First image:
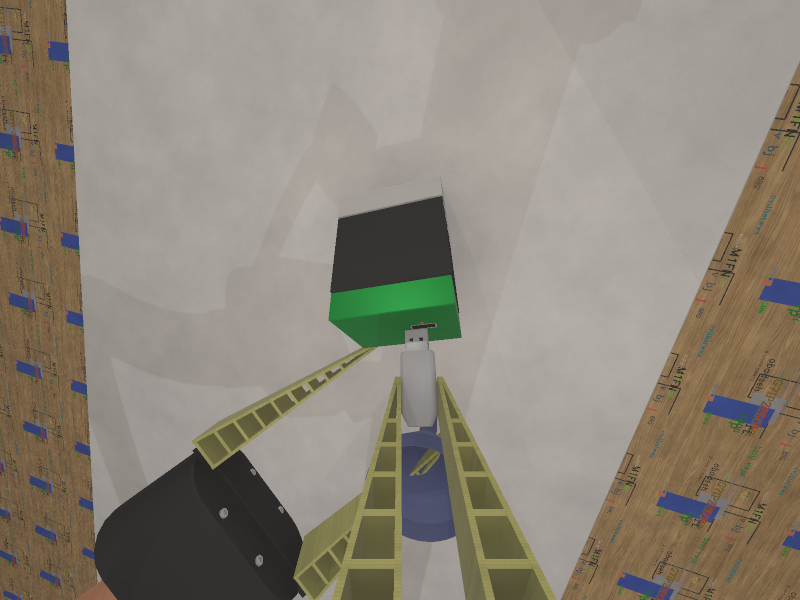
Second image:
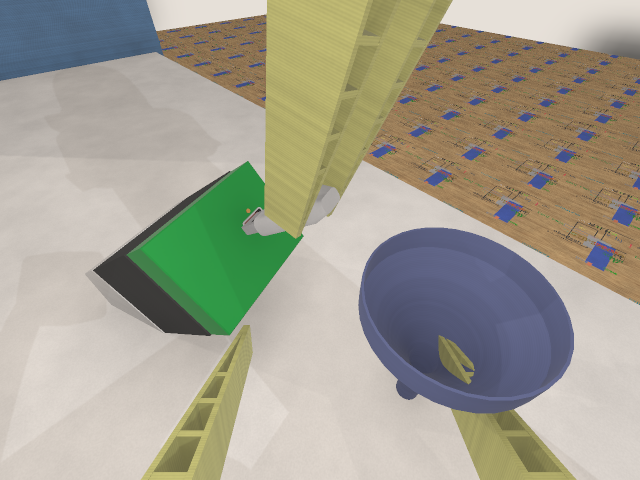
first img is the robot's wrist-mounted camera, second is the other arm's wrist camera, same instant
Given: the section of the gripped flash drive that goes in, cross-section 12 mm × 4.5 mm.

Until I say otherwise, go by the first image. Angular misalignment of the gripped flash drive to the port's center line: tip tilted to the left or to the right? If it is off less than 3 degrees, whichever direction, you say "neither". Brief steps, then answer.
Tip at (416, 330)
30 mm back along its center line: (418, 388)
If it were straight, that would be at (419, 387)
The difference has a component of 0.8 px to the left
At about 2.03 px/mm, that's 0.8 / 2.03 = 0.4 mm
Its back end leans asin(0.4 / 30) = 1° that way, so its tip points to the right
=> neither
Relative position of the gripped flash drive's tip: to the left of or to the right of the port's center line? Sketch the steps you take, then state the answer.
Tip at (416, 330), port at (423, 326)
Gap along the axis ≈ 2.1 mm
Pushed straight in, it lands at (416, 327)
Its miss has a component of 7.4 px to the left
Scale that way ≈ 1.84 px/mm
Offset = 7.4 / 1.84 = 4.0 mm
=> left
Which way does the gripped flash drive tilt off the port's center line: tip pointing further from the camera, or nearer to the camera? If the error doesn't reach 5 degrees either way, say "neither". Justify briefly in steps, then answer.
If it were straight, the gripped flash drive would be seen about 69° from end-on
It's seen about 71° from end-on
Its back end leans 71 - 69 = 2° further from the camera, so its tip points nearer to the camera
=> neither
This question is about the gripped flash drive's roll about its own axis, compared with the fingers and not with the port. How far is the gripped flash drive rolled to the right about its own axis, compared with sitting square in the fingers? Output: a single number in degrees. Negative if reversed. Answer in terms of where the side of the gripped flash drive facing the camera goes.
-14
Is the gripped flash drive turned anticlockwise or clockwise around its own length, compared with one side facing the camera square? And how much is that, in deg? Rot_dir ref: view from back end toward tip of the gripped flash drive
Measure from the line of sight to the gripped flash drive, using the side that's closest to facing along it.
10 degrees anticlockwise
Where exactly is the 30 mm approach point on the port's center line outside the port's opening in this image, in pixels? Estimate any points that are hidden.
(427, 383)
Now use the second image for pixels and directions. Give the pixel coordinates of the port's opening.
(255, 219)
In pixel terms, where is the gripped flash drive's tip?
(252, 223)
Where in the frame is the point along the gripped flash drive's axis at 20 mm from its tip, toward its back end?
(280, 215)
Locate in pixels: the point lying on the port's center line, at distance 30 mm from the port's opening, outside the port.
(298, 203)
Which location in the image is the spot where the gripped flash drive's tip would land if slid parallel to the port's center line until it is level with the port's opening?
(249, 224)
